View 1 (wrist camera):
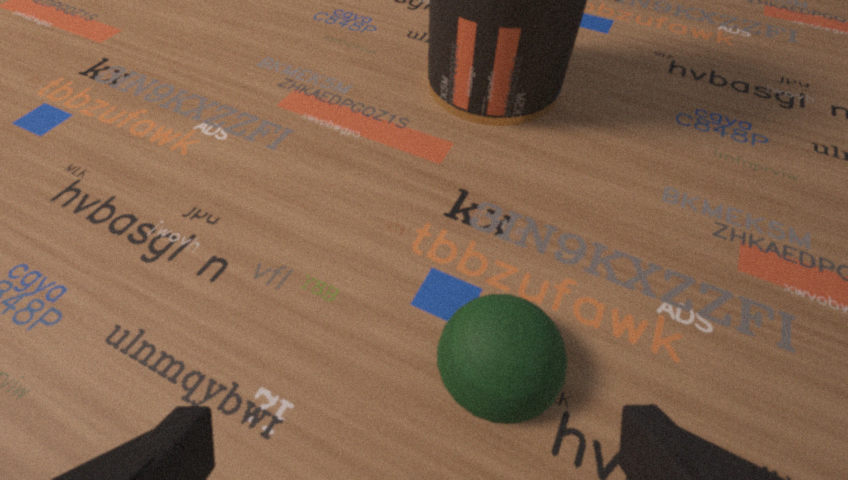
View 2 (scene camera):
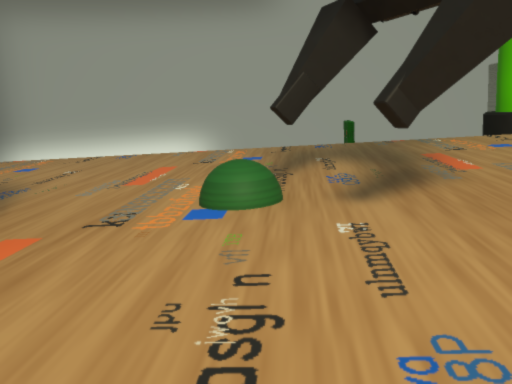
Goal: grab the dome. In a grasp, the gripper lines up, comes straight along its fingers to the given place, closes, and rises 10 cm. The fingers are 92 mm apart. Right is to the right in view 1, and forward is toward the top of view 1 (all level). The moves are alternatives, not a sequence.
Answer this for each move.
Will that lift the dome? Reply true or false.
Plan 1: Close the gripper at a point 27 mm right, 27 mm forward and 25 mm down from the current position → false
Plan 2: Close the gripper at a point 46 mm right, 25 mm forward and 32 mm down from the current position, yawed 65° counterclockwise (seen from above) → false
